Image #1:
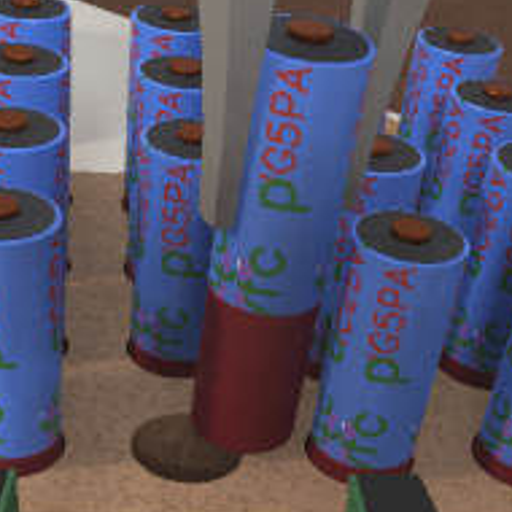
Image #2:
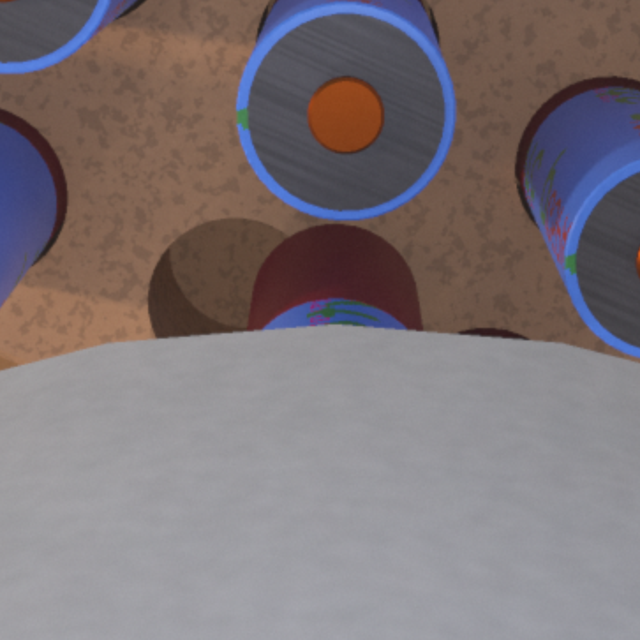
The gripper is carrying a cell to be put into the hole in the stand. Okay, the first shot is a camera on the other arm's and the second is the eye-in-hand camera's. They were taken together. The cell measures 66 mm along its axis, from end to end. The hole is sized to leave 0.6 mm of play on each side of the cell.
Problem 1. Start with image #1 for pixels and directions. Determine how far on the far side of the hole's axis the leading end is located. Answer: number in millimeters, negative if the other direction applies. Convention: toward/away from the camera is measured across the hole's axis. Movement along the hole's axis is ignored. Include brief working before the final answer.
Image #1: leading end at [241, 422], hole at [187, 447]
Image #2: leading end at [334, 303], hole at [235, 304]
Let g be the gap along the axis, d the offset away from image #1's camera, and s the offset to the right in image #1
s ≈ 8.9 mm
In image #1 it looks 5.4 mm out along the axis: 0.8 g + 0.6 d - 0.02 s = 5.4
In image #2 it looks -2.7 mm out along the axis: 0.28 g - 0.91 d + 0.3 s = -2.7
Solving: g = 2.1 mm, d = 6.5 mm
Final answer: 6.5
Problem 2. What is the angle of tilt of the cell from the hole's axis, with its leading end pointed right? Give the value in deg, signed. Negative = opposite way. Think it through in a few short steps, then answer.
Leading end at [241, 422]
50 mm back along its center line: [290, 145]
If it were straight, that would be at [280, 140]
The difference has a component of 9.8 px right
At about 6.94 px/mm, that's 9.8 / 6.94 = 1.4 mm
Its rear end leans asin(1.4 / 50) = 2° that way, so its leading end points left
Final answer: -2
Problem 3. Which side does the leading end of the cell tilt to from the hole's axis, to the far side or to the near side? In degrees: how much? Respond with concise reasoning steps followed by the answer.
If it were straight, the cell would be seen about 54° from end-on
It's seen about 53° from end-on
Its rear end leans 54 - 53 = 1° to the near side, so its leading end points to the far side
Final answer: far side, 1°
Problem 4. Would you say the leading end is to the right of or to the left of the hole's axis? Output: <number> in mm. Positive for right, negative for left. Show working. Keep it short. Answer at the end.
Leading end at [241, 422], hole at [187, 447]
Gap along the axis ≈ 2.0 mm
Pushed straight in, it lands at [240, 431]
Its miss has a component of 51.2 px right
Scale that way ≈ 5.74 px/mm
Offset = 51.2 / 5.74 = 8.9 mm
Final answer: 8.9
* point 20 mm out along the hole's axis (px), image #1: [197, 347]
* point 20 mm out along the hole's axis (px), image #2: [222, 357]
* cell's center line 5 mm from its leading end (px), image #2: [334, 317]
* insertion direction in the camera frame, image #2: [0.01, -0.31, 0.95]
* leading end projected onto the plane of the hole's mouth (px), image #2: [335, 298]
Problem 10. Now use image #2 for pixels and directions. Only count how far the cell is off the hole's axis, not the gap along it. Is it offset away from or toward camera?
Toward
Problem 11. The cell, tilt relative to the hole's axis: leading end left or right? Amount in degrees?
left, 1°
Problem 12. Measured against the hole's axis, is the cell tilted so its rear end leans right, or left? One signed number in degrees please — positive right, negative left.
1
